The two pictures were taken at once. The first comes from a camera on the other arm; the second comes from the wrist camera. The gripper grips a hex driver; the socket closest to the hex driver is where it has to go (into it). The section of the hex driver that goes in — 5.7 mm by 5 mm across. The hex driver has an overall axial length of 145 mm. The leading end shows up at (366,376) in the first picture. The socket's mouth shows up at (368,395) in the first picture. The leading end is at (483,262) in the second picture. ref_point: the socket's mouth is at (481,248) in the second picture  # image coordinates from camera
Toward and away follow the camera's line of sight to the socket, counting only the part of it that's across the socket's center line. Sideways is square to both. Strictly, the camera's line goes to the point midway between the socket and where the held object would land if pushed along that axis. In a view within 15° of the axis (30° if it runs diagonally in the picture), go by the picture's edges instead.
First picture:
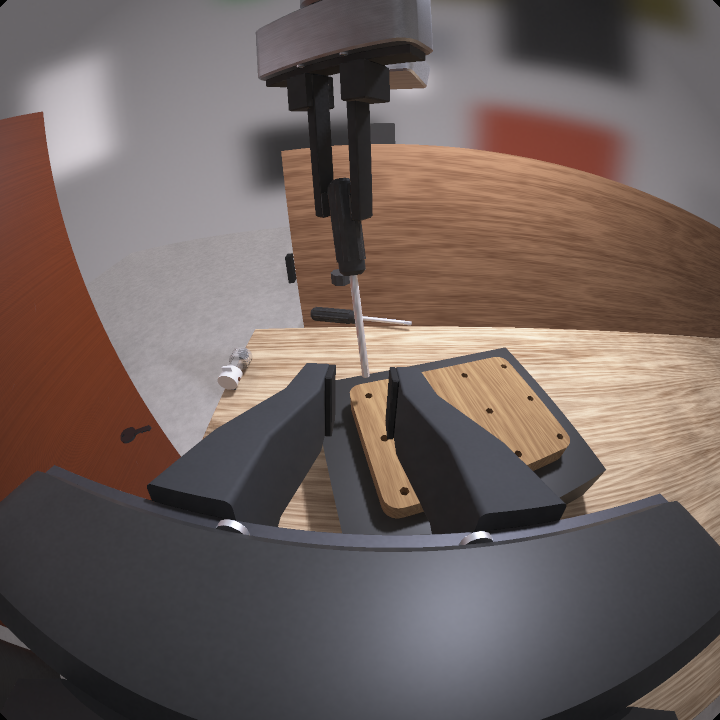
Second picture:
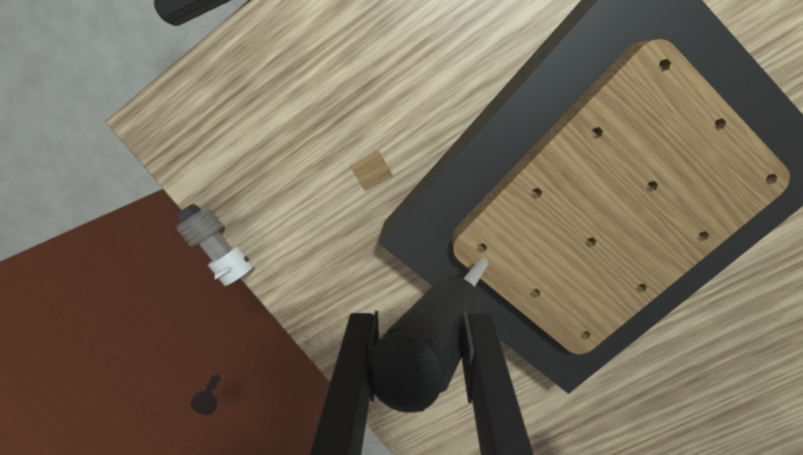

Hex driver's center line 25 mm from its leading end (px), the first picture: (362,345)
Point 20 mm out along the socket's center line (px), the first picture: (368,377)
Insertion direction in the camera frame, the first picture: [0.04, 0.78, 0.63]
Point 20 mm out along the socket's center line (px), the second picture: (486,262)
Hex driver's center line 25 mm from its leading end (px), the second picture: (476,272)
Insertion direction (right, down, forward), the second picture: [0.04, -0.33, 0.94]
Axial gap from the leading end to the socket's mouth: 20 mm
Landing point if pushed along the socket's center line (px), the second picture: (478,248)
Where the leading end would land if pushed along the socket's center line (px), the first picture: (366,395)
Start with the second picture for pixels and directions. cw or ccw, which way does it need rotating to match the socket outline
cw
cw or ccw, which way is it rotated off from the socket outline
ccw
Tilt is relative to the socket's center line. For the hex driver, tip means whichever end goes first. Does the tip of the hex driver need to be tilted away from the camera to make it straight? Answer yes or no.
no
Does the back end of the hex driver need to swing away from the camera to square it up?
Yes
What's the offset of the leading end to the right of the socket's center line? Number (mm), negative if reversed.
-2
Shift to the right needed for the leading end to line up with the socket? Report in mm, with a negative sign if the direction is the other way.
+2
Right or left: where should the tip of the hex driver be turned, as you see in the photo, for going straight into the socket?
left
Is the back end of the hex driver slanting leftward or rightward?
It slants leftward.
